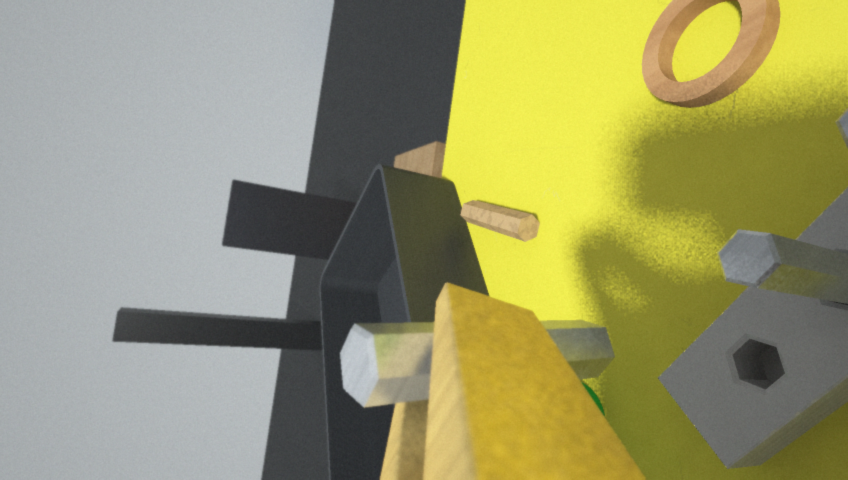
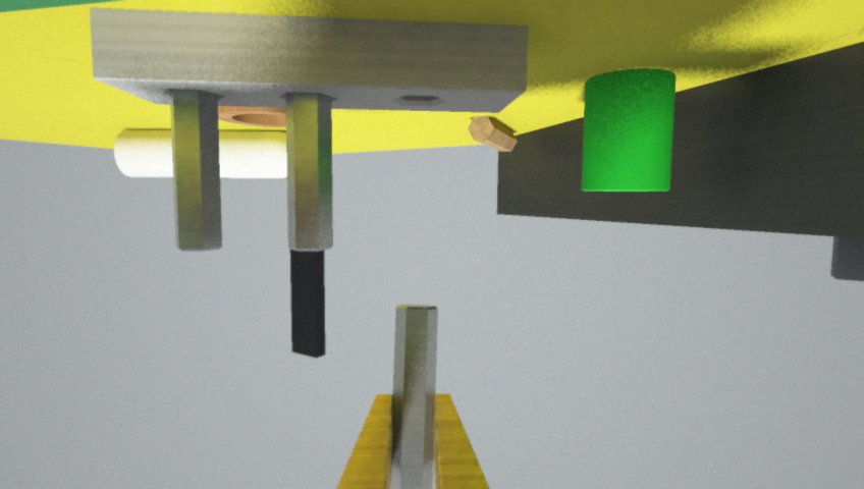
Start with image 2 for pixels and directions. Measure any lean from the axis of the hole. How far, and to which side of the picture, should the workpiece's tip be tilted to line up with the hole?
2° to the left

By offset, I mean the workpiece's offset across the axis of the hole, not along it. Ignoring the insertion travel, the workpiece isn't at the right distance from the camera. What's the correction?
Bring it closer to the camera.

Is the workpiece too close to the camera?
No.

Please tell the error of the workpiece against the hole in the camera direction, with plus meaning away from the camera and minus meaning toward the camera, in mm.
+1.5 mm

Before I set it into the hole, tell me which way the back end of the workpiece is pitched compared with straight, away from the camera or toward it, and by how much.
Toward the camera by 8°

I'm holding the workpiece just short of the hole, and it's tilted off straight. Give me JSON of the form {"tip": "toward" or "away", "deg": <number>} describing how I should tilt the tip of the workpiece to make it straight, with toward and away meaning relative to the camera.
{"tip": "toward", "deg": 8}
